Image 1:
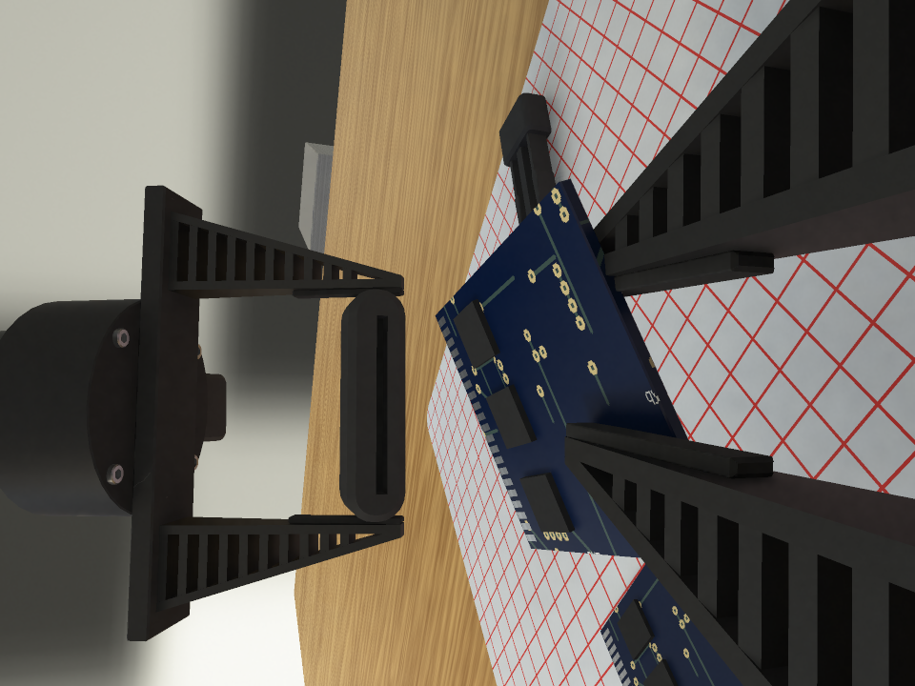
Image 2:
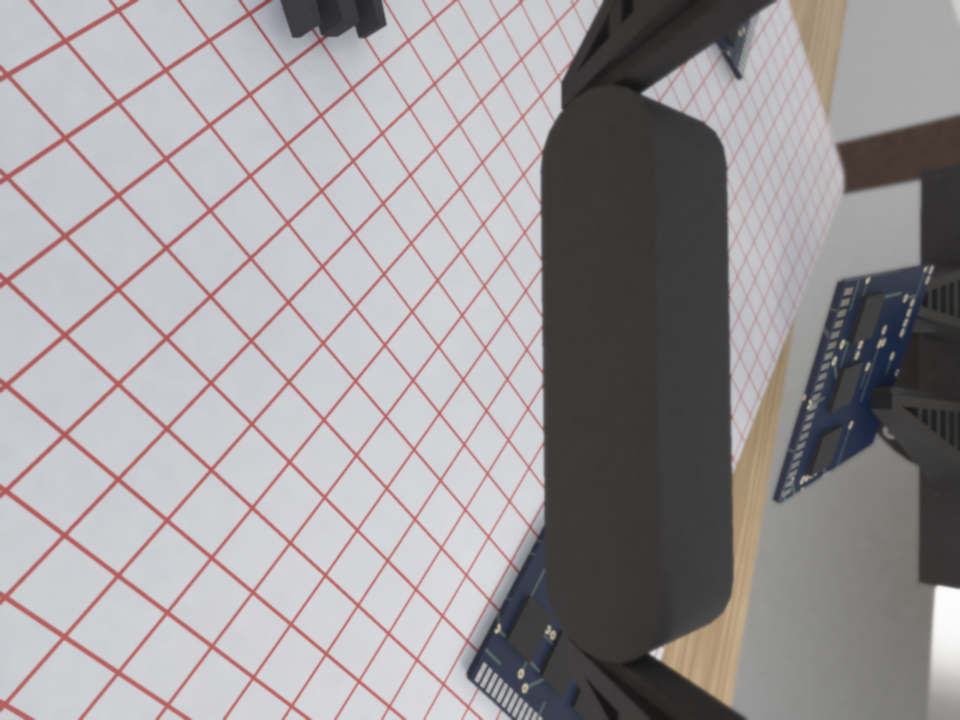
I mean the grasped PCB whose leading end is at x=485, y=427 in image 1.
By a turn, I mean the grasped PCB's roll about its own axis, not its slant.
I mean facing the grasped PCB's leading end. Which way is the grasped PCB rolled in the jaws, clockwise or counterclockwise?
clockwise

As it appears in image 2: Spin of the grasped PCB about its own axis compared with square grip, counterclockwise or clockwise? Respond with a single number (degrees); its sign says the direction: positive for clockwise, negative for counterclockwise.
20

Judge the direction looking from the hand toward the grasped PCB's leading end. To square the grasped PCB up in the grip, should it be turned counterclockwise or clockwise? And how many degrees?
clockwise, 20 degrees
